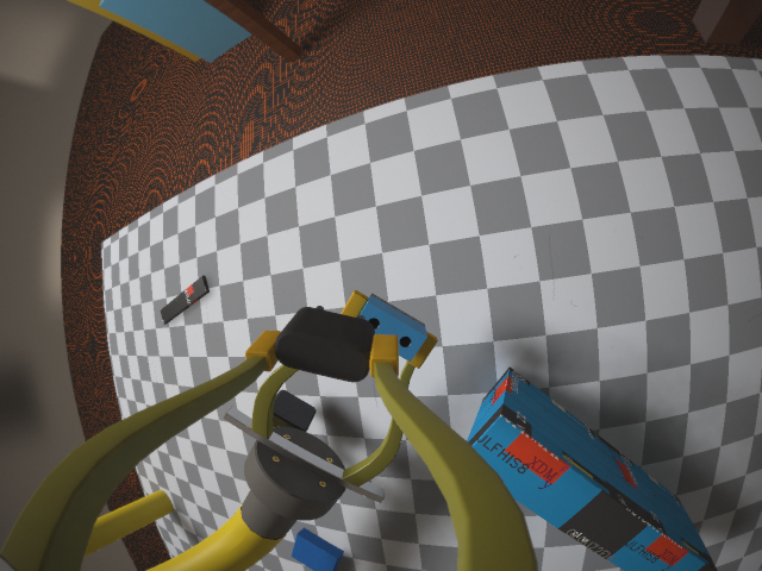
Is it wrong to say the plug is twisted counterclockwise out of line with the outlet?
No

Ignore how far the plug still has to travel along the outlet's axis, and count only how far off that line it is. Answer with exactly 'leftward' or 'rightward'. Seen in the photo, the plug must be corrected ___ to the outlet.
rightward

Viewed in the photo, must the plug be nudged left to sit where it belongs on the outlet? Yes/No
No

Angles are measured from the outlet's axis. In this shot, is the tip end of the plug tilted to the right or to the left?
It's tilted to the left.

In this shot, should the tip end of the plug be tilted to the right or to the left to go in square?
It should be tilted to the right.

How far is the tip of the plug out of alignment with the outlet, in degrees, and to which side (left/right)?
3 degrees, left

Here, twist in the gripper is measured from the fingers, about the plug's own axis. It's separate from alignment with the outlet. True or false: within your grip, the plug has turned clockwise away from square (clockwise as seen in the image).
True

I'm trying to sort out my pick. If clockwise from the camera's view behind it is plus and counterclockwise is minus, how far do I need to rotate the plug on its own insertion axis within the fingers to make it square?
-12°

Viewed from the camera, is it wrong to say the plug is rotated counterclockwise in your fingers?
Yes

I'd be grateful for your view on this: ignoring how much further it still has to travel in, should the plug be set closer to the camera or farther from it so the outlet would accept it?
farther

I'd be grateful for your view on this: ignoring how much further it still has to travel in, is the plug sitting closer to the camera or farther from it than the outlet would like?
closer

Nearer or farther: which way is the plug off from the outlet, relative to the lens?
Nearer

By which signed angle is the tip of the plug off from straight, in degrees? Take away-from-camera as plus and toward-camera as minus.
-4°

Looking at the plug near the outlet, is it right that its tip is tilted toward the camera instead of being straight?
Yes
